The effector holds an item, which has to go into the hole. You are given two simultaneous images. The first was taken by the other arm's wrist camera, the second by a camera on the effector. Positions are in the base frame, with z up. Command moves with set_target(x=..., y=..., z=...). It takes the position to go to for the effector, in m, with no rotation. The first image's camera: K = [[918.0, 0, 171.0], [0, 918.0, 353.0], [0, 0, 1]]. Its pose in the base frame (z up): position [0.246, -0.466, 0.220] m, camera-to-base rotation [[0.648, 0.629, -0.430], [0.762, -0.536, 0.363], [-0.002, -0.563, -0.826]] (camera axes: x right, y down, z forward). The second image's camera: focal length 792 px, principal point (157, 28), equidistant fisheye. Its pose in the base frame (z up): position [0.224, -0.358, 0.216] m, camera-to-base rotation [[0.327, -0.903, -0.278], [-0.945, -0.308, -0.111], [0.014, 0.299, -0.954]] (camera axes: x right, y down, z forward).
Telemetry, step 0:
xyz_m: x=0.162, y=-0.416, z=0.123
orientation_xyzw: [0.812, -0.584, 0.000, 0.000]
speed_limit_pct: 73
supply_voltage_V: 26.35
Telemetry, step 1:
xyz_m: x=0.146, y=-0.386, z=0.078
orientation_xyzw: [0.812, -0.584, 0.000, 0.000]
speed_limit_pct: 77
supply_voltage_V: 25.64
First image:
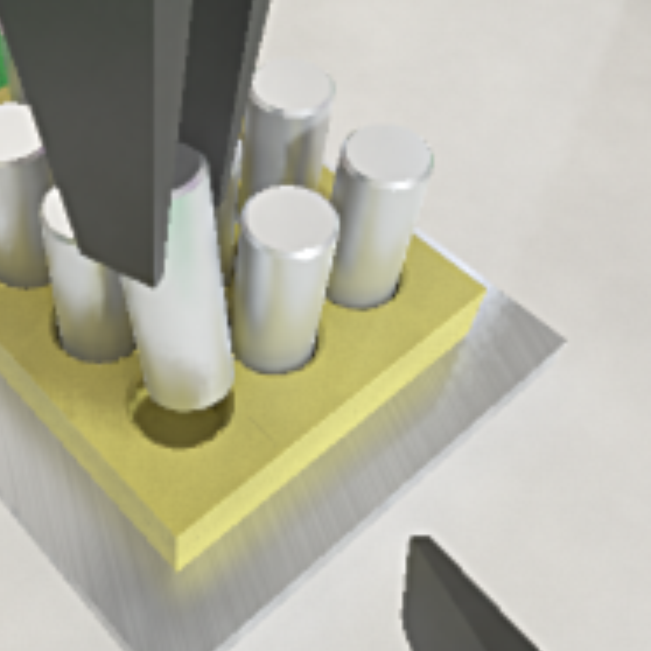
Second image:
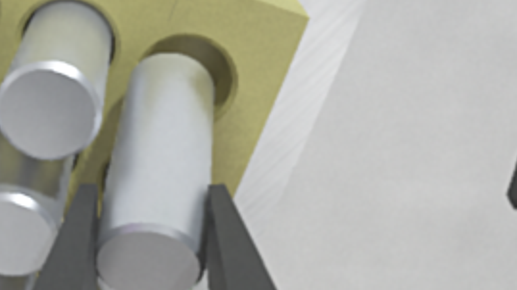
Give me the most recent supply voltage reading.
25.64 V
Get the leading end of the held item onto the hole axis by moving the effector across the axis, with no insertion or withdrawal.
set_target(x=0.147, y=-0.390, z=0.078)
